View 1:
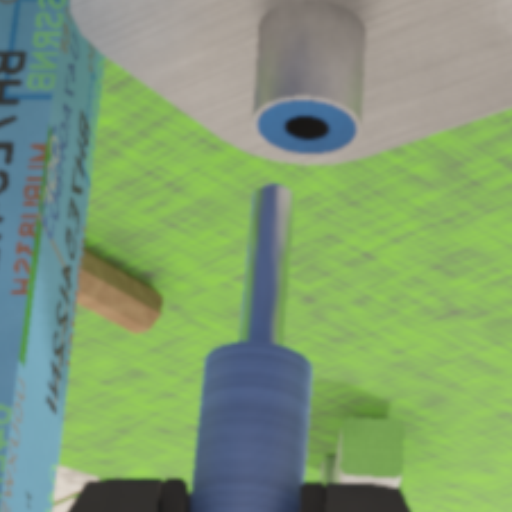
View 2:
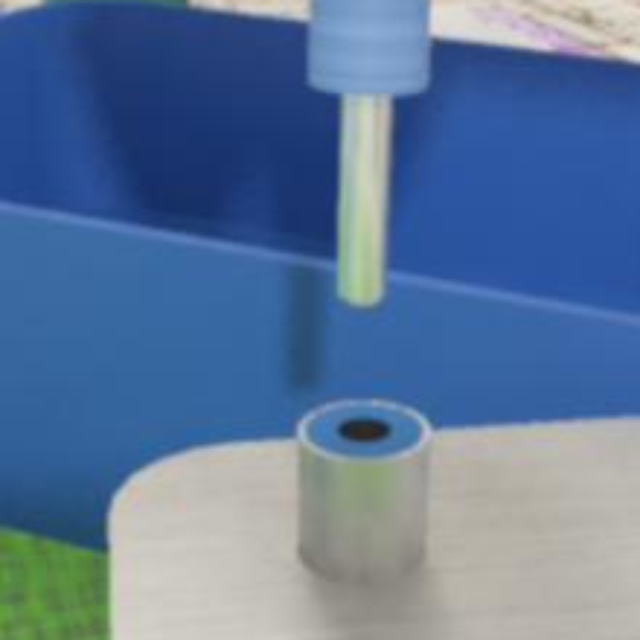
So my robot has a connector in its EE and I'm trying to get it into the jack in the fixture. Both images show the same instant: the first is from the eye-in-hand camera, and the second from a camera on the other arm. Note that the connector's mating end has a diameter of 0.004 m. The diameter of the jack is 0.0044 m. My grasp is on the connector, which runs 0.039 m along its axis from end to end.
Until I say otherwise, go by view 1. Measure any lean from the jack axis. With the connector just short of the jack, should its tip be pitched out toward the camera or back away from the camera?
Out toward the camera

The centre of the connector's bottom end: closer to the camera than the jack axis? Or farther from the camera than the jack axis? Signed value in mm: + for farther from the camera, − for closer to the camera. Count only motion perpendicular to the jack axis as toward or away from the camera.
-3.8

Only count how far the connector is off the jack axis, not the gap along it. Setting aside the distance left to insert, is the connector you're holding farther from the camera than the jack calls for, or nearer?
Nearer

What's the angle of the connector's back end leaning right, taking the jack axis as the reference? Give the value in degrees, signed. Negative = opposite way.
-1

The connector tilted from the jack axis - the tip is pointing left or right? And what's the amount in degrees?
1 deg right
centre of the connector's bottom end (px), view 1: (274, 191)
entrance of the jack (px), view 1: (306, 127)
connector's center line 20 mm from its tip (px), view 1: (256, 386)
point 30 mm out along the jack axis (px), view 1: (289, 415)
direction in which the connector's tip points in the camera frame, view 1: [0.06, -0.91, 0.41]
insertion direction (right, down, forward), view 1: [0.04, -0.93, 0.35]
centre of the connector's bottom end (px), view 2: (361, 299)
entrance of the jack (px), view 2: (364, 430)
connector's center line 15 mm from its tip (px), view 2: (367, 120)
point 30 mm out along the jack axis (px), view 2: (371, 69)
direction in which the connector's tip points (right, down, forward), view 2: [-0.05, 0.97, 0.26]
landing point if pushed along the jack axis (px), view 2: (359, 404)
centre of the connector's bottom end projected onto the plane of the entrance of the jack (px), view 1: (280, 103)

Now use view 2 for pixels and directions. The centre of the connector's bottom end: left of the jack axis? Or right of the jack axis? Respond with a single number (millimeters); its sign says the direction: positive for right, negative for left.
-0.4
